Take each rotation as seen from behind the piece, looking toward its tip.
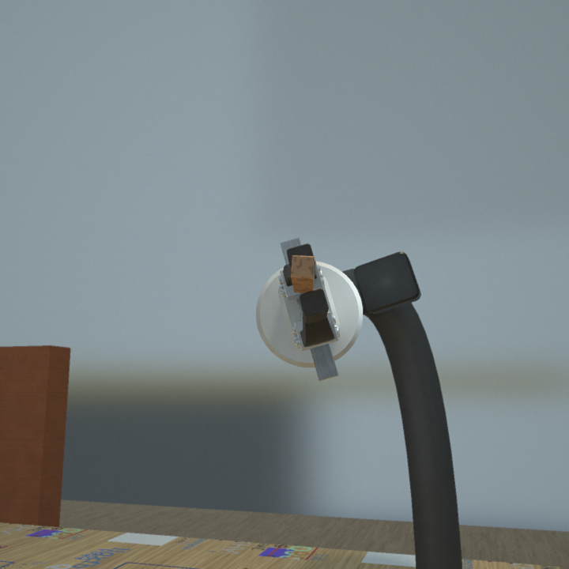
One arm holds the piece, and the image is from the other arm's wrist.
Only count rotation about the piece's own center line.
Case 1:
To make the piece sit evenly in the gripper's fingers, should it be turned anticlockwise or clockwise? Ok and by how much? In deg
Clockwise, 18.9°
